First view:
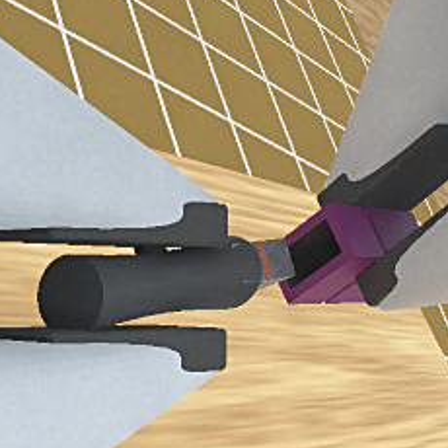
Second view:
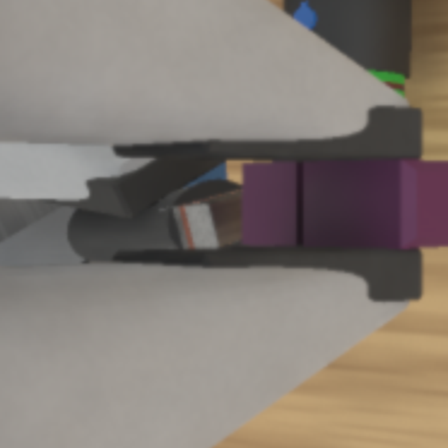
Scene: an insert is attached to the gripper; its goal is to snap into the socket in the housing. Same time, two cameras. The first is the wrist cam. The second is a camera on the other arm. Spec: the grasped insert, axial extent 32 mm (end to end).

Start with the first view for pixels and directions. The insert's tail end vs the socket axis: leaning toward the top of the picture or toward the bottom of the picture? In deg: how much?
Down, 7°
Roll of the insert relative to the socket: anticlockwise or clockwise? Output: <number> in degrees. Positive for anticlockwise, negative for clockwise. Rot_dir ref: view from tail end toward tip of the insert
-14
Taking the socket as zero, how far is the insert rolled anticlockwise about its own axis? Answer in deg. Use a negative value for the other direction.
-14
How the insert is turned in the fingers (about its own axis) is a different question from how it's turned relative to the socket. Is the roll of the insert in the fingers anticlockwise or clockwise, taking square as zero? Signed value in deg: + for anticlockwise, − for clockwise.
+17
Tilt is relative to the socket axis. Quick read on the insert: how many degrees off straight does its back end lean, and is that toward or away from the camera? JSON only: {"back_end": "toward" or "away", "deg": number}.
{"back_end": "away", "deg": 5}
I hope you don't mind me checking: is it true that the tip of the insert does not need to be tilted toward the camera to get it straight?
Yes
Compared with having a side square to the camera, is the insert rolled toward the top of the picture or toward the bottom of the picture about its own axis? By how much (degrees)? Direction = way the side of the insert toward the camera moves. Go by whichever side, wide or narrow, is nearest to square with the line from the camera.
Up, 11°
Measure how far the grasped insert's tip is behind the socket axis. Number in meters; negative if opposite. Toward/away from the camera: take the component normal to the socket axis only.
+0.0006
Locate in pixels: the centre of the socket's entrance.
(308, 254)
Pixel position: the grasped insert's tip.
(266, 267)
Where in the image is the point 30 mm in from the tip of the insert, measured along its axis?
(85, 293)
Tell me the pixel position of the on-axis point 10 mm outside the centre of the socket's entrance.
(264, 252)
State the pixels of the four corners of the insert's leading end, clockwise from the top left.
(238, 259), (285, 239), (295, 274), (248, 294)
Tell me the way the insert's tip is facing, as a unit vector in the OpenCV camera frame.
[0.61, -0.12, 0.78]
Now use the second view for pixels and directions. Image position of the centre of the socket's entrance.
(290, 203)
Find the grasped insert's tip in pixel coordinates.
(248, 215)
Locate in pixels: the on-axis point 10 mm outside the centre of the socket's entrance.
(230, 203)
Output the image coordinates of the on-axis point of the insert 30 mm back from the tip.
(120, 226)
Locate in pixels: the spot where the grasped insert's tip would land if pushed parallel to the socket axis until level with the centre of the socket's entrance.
(300, 215)
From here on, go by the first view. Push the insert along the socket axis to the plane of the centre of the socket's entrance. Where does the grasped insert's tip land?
(304, 268)
